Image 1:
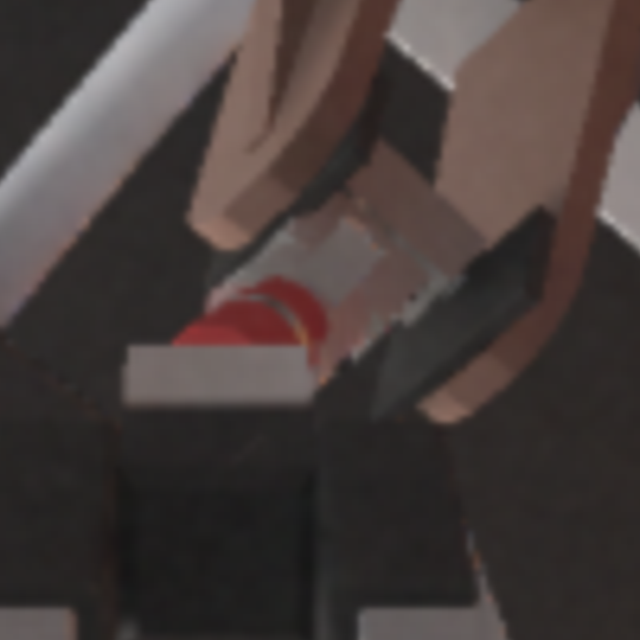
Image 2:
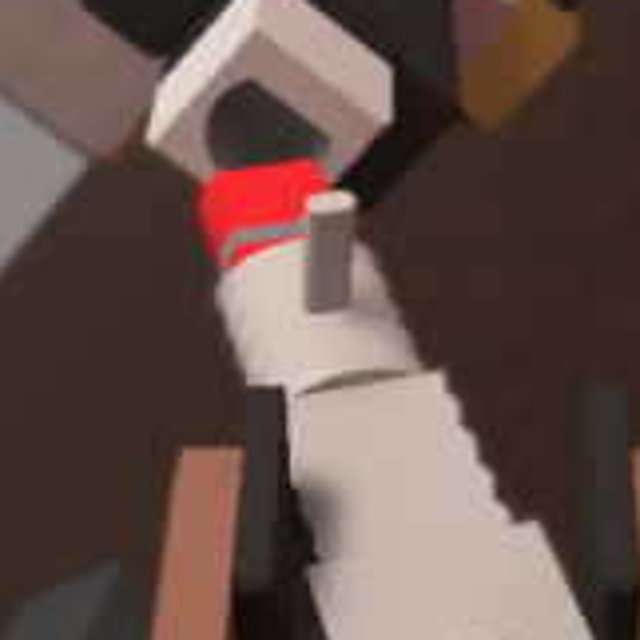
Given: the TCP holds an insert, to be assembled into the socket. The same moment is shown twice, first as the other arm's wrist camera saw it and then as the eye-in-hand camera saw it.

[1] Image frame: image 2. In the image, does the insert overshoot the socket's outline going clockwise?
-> No.
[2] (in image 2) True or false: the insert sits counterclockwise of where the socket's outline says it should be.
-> True.
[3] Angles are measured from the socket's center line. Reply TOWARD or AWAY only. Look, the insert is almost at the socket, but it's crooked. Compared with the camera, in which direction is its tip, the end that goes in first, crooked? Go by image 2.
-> TOWARD
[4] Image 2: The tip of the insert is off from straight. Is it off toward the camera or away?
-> toward
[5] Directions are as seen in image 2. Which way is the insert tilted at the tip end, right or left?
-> Left
